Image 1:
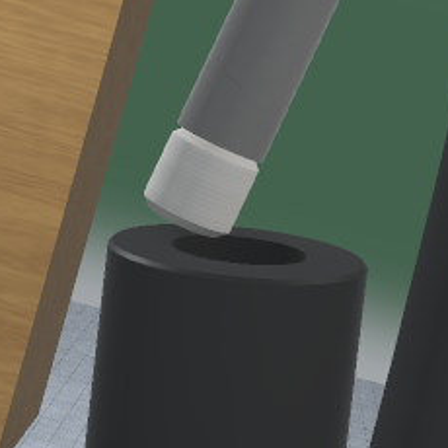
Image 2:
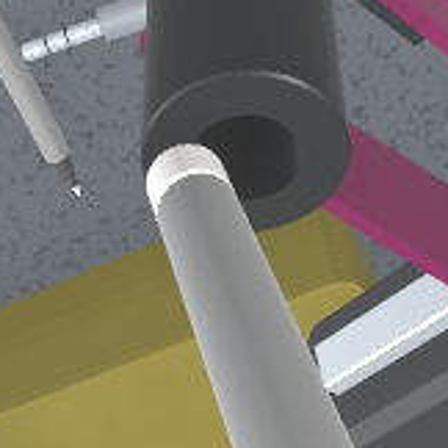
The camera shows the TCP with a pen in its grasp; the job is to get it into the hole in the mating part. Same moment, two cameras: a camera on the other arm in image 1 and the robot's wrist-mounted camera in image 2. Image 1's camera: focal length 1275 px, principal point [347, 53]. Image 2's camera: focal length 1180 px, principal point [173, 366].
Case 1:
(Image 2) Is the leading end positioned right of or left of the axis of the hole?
Left
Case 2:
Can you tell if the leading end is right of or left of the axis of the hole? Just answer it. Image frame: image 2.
Left
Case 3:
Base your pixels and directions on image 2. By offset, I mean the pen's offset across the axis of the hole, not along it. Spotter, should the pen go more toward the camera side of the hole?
Yes
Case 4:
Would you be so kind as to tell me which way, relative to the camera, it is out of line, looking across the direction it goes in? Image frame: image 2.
Away from the camera
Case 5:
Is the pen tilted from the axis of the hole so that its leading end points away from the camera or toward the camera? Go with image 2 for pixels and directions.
Away
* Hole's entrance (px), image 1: [239, 249]
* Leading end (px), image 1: [182, 220]
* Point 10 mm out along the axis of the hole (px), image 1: [250, 152]
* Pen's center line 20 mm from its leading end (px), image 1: [264, 49]
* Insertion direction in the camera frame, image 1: [-0.12, 0.99, 0.03]
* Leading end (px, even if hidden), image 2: [184, 177]
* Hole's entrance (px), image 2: [245, 159]
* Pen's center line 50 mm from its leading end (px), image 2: [279, 415]
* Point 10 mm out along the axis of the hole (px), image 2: [247, 214]
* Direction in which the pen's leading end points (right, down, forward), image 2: [-0.17, -0.57, 0.81]
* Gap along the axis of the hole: 1.4 mm
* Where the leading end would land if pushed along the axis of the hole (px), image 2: [184, 170]
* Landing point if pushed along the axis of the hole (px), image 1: [181, 234]
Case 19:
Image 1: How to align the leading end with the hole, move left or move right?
Right
